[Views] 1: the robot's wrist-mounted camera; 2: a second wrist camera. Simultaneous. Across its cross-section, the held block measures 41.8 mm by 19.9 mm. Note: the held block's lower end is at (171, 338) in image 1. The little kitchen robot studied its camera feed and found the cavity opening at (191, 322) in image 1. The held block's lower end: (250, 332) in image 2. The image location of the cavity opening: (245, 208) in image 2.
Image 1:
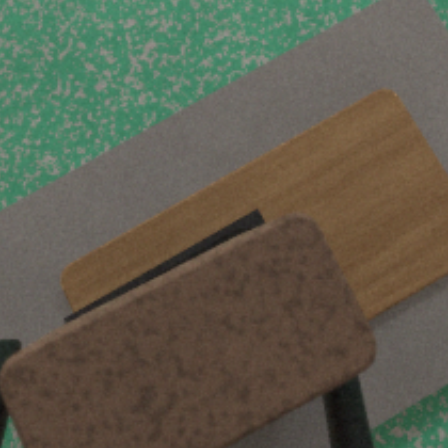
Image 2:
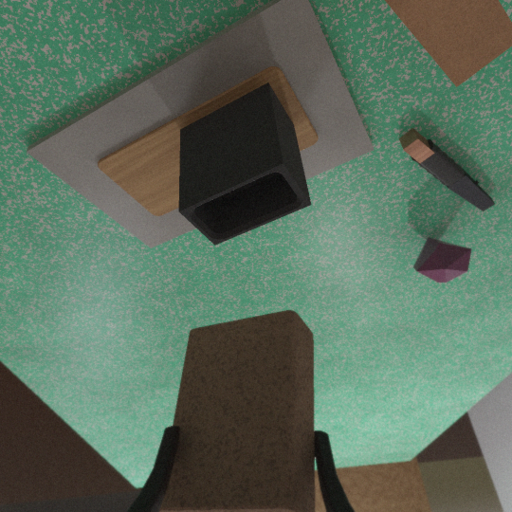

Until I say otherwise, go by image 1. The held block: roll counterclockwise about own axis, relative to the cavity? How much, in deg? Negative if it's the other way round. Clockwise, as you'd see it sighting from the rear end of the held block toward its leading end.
-2
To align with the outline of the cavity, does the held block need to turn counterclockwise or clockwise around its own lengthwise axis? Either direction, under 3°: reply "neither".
neither
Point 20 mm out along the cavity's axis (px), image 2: (249, 243)
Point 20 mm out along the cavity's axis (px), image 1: (181, 322)
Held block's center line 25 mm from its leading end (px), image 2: (244, 401)
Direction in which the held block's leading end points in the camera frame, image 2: [0.07, -0.78, 0.63]
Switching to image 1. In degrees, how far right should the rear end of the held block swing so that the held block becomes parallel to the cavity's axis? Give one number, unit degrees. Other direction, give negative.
-9
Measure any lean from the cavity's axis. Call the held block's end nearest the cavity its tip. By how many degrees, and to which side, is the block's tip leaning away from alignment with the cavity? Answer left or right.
9 degrees, left
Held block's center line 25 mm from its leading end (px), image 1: (178, 346)
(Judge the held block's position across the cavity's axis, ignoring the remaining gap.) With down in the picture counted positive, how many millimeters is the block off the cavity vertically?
2.2 mm
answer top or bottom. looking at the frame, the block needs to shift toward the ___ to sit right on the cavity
top
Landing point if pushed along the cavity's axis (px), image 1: (203, 332)
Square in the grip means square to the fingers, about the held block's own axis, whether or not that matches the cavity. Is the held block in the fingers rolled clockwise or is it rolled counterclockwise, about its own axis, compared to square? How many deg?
28° counterclockwise
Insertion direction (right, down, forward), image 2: [-0.09, -0.79, 0.60]
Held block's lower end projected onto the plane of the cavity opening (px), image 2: (239, 205)
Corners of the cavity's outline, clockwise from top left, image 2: (190, 213), (279, 172), (300, 203), (217, 238)
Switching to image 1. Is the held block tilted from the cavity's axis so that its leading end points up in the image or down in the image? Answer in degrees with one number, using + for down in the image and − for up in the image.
-2
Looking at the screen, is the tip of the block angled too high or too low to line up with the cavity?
Too high
